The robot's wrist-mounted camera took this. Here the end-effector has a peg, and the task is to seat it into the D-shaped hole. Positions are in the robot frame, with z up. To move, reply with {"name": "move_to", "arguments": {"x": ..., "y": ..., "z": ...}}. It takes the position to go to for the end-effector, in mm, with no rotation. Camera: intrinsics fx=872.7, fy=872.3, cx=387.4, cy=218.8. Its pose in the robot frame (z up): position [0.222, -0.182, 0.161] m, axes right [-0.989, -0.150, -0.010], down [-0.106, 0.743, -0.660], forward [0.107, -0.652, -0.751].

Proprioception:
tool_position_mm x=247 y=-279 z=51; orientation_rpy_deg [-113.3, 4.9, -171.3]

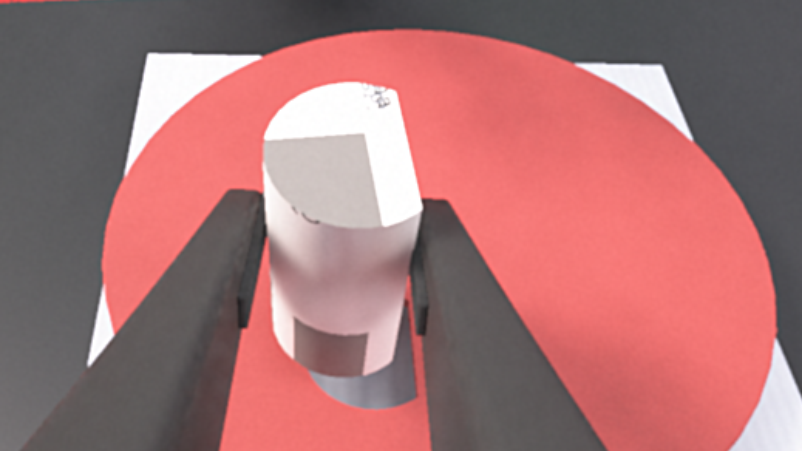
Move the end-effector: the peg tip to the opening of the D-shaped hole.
{"name": "move_to", "arguments": {"x": 241, "y": -276, "z": 46}}
